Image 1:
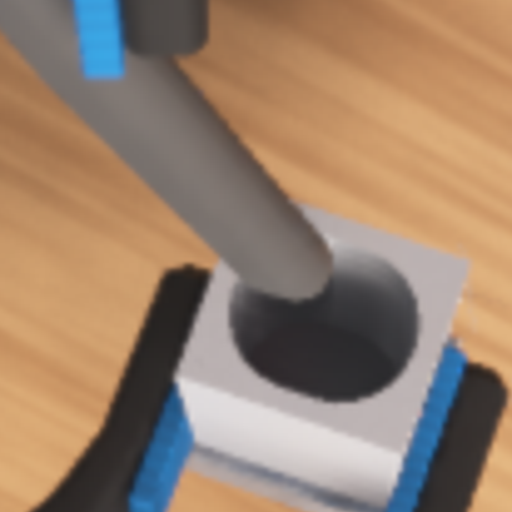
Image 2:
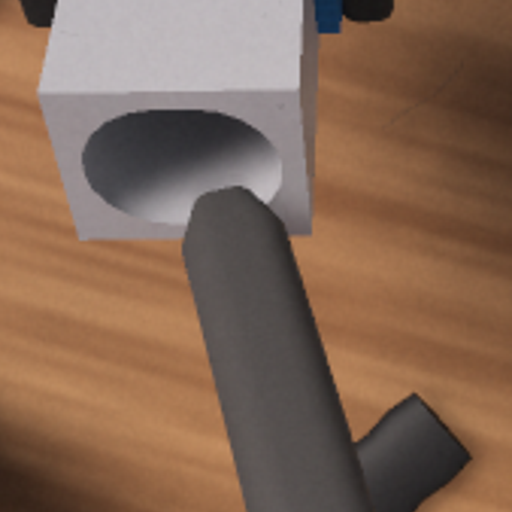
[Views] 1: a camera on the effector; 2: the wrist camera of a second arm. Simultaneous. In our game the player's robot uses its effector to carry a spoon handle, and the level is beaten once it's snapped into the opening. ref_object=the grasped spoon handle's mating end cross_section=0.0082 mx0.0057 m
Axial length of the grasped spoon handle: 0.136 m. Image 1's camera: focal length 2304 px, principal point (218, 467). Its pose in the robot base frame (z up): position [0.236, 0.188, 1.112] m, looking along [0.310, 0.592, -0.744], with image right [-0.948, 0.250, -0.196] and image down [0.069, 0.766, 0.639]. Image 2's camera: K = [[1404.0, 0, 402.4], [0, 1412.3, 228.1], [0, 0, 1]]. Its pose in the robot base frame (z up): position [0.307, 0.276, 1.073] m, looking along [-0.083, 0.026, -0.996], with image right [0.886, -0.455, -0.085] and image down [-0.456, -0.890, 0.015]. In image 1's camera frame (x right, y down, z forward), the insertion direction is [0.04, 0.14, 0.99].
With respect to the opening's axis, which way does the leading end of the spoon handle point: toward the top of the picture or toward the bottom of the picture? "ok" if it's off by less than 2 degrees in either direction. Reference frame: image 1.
Down
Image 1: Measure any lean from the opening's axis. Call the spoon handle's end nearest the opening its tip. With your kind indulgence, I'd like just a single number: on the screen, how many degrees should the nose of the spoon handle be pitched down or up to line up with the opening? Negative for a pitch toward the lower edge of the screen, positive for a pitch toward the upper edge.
+4°
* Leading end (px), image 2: (223, 203)
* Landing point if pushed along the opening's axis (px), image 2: (225, 187)
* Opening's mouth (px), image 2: (182, 169)
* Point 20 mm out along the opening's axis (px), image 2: (157, 381)
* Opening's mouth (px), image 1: (323, 318)
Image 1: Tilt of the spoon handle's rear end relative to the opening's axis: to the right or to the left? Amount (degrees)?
15 degrees left
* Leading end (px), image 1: (297, 275)
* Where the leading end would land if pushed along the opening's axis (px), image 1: (297, 280)
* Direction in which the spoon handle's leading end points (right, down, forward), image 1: [0.29, 0.21, 0.93]
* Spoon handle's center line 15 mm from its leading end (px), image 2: (265, 350)
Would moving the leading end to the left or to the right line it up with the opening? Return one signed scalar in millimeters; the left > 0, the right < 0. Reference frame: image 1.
-2.2
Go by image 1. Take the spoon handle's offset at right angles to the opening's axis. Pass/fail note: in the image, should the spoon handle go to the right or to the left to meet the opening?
To the right
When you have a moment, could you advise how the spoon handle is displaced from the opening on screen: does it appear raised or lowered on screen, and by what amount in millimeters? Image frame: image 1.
Raised, 3.2 mm
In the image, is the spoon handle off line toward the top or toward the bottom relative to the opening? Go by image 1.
Toward the top
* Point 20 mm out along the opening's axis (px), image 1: (326, 262)
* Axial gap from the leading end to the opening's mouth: 1.7 mm
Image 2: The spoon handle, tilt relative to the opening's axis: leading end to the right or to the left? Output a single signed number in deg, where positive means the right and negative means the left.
-15
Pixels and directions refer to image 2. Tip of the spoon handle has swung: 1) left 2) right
1
